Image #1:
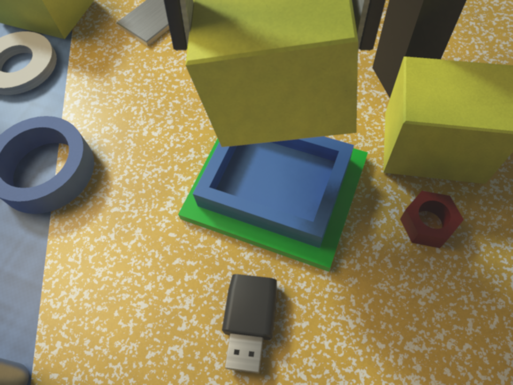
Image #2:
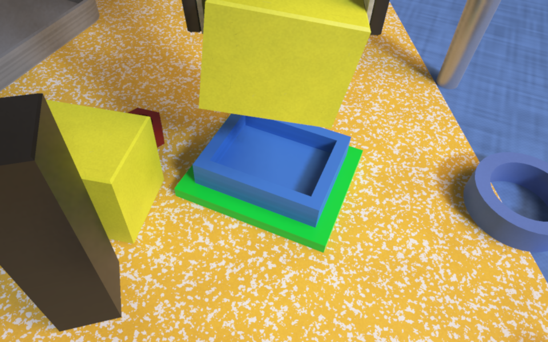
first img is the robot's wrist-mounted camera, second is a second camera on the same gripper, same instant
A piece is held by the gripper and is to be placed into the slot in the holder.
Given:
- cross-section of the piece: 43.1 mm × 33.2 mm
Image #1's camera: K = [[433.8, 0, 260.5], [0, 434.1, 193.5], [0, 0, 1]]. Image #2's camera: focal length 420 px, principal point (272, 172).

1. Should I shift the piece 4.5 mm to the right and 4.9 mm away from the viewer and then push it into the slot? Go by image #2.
No. Swing the piece's top 7.5° to the left, pivoting on its bottom. Roll it 21.5° clockwise, as seen from its top. Then make that move, and guide it straight in.

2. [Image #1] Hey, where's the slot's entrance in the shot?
(274, 168)

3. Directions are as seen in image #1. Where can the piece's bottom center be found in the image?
(286, 101)

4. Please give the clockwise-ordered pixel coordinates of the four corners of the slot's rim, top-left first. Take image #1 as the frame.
(241, 122), (339, 151), (313, 221), (209, 187)

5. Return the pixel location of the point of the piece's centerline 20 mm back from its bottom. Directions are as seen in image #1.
(277, 57)

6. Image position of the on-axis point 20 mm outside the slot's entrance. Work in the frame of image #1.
(273, 141)

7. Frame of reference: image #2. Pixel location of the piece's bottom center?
(267, 87)

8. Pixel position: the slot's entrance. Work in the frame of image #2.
(275, 150)

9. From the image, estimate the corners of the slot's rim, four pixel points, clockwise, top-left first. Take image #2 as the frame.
(245, 111), (337, 140), (311, 196), (209, 160)

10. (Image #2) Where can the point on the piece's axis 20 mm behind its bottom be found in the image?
(278, 37)

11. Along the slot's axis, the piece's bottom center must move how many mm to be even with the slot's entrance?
36.1 mm

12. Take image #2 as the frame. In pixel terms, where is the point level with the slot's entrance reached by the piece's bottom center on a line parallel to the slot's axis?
(264, 157)

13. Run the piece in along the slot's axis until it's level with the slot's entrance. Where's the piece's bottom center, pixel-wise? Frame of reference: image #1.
(285, 158)

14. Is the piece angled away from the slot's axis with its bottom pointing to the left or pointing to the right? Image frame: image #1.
Right

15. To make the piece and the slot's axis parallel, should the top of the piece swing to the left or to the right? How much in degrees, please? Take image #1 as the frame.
7.5° right
